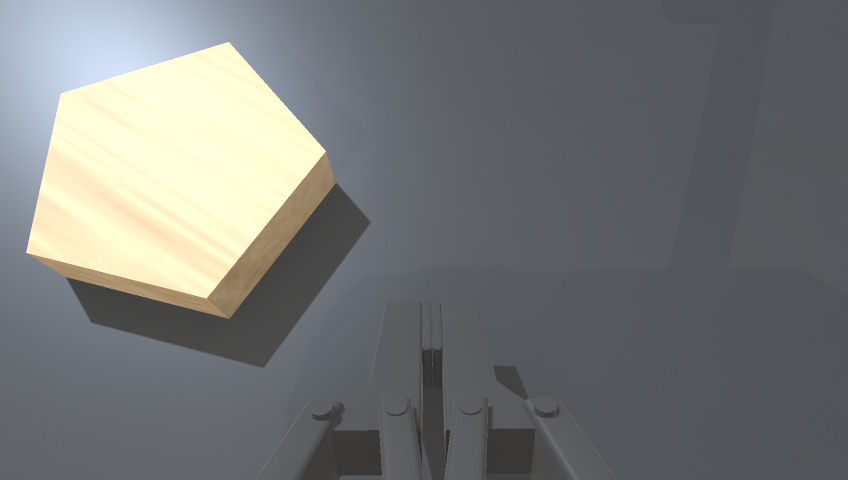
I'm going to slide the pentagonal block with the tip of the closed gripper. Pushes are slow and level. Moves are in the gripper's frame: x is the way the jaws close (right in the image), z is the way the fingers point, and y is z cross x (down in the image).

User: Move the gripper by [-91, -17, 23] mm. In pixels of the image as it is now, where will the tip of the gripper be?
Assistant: [111, 230]

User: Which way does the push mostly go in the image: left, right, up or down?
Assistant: left

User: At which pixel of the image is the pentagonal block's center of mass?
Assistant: [183, 176]

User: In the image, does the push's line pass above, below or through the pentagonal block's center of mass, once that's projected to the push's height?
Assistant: Below it

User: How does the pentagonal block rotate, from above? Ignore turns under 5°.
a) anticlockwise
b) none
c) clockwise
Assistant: c

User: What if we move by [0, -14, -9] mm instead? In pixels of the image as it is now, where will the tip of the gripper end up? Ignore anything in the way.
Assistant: [431, 296]
